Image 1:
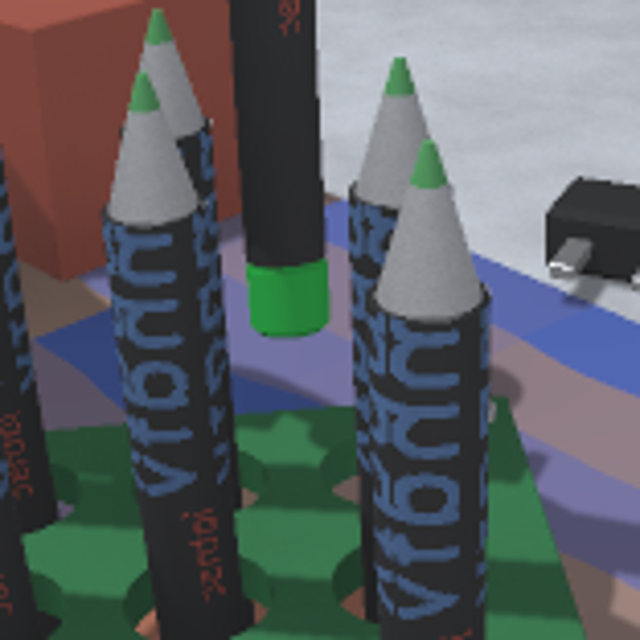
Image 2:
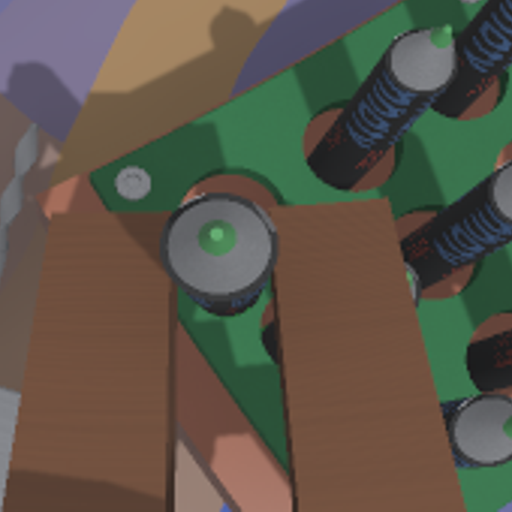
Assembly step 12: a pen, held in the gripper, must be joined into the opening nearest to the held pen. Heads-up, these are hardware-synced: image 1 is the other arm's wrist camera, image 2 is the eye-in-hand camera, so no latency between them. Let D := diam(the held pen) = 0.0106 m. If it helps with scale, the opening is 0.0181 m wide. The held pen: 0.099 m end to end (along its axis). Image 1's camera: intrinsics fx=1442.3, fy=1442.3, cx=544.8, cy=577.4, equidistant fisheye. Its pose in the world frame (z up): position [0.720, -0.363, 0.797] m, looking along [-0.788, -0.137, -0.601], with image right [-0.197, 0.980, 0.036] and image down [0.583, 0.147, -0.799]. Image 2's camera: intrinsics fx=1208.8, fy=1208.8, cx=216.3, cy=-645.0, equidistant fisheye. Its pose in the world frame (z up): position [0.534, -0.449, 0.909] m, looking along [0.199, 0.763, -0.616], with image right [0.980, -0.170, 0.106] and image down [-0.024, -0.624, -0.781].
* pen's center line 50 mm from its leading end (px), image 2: [223, 268]
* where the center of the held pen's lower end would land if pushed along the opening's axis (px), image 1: [297, 432]
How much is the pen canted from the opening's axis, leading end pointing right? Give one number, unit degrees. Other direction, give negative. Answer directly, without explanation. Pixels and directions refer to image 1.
1.0
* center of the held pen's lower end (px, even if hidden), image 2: [226, 286]
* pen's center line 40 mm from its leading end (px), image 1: [272, 26]
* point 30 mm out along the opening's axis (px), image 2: [258, 178]
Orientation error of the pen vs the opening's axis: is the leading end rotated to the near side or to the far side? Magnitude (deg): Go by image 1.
near side, 8.5 degrees
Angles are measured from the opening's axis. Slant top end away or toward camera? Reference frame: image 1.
toward
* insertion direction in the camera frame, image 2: [-0.11, 0.78, 0.62]
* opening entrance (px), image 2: [234, 214]
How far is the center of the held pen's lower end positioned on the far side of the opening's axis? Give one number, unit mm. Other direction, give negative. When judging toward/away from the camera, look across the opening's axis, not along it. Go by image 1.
10
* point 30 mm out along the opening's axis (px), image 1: [382, 259]
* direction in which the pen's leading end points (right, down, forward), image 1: [0.00, 0.88, 0.48]
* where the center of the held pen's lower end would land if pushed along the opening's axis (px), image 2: [215, 297]
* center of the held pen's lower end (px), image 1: [291, 328]
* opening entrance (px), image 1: [387, 467]
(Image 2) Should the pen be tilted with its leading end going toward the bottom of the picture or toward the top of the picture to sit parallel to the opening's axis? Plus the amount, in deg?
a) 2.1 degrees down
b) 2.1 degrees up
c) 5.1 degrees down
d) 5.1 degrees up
c
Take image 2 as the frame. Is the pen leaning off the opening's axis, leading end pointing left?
no
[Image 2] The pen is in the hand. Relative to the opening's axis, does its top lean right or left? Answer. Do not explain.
left
